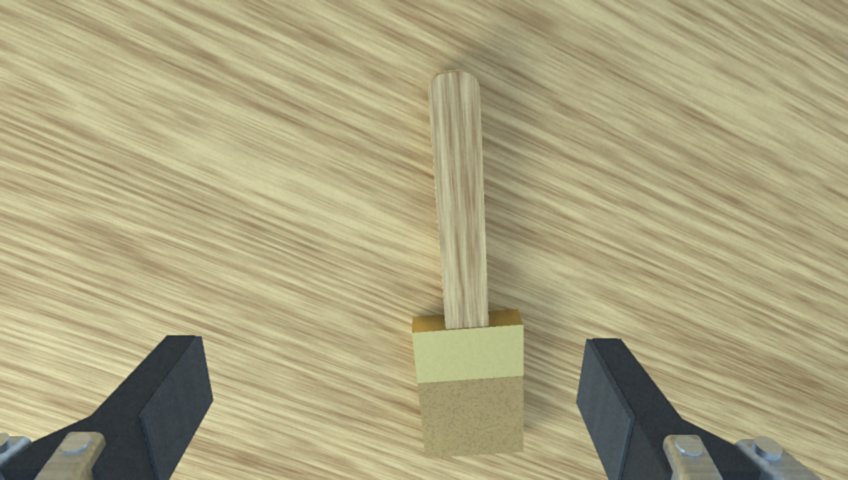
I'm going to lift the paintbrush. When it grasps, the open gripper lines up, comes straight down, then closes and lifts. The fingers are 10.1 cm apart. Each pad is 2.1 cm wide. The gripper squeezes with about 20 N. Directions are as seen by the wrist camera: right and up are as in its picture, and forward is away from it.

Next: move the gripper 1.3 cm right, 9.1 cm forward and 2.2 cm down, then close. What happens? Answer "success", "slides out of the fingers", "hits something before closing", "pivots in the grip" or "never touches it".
success

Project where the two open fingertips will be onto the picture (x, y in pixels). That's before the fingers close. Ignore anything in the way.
(322, 365) and (545, 366)

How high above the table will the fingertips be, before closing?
0.5 cm
